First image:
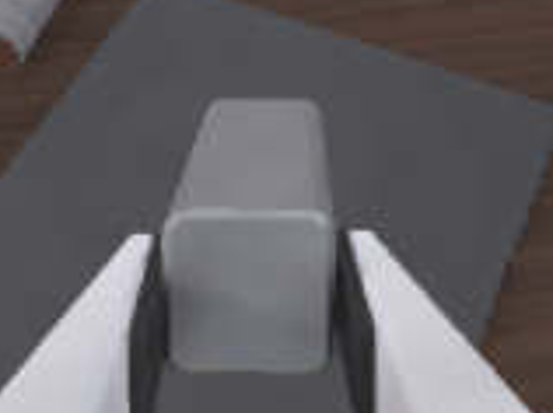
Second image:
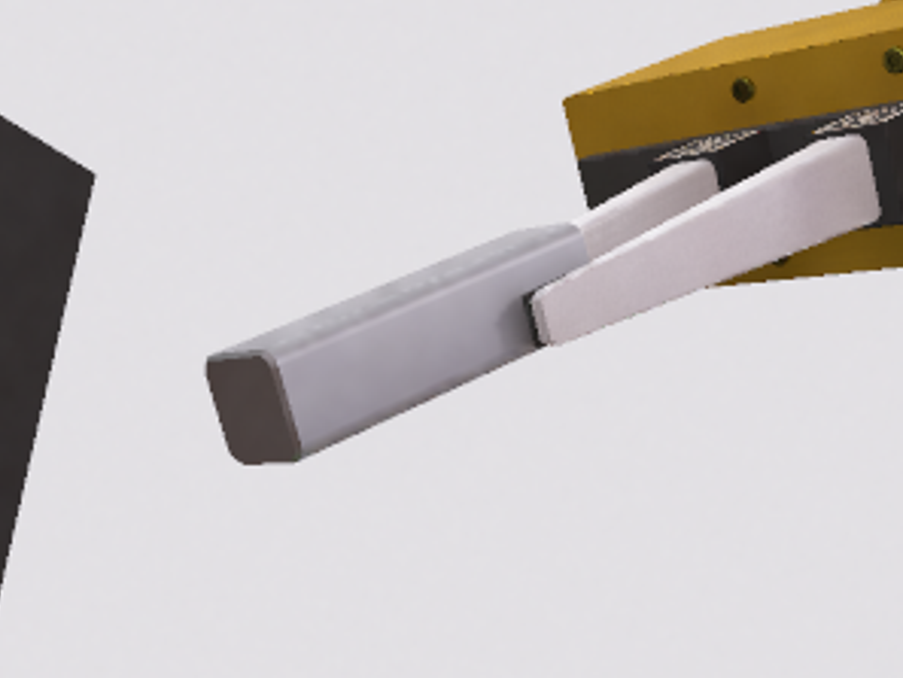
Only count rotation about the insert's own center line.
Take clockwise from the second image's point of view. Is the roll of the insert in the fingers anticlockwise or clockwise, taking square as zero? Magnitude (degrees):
anticlockwise, 1°

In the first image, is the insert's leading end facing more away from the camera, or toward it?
away
